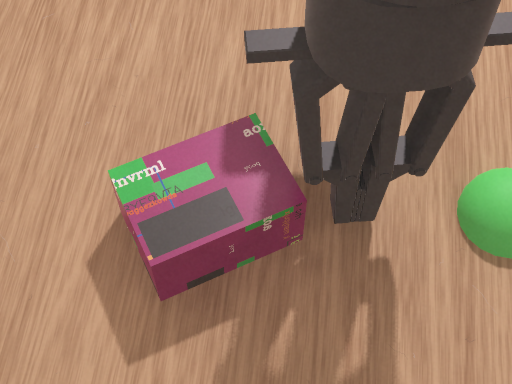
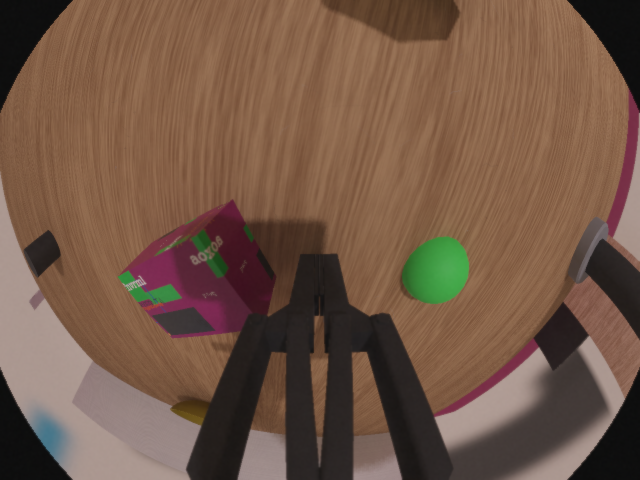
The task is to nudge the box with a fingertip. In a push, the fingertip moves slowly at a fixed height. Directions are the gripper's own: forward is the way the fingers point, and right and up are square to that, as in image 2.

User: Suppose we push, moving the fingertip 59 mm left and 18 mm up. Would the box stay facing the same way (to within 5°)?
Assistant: No

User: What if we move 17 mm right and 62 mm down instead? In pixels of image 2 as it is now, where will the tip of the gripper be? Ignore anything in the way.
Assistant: (342, 333)

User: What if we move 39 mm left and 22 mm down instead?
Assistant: (255, 293)
